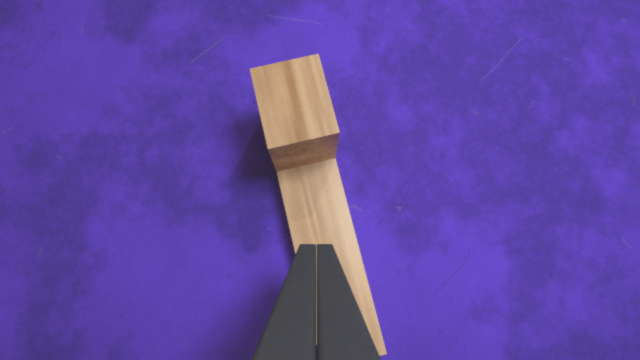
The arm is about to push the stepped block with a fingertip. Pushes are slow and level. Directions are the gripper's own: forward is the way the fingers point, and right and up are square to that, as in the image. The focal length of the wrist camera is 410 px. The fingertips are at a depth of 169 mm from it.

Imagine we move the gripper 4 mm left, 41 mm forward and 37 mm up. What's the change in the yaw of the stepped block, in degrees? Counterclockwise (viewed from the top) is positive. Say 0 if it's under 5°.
0

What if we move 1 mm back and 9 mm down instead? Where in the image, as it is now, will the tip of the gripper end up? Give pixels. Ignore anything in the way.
(316, 270)

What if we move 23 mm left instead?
(259, 253)

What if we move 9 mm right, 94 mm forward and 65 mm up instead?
(334, 27)

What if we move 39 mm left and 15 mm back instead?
(213, 282)
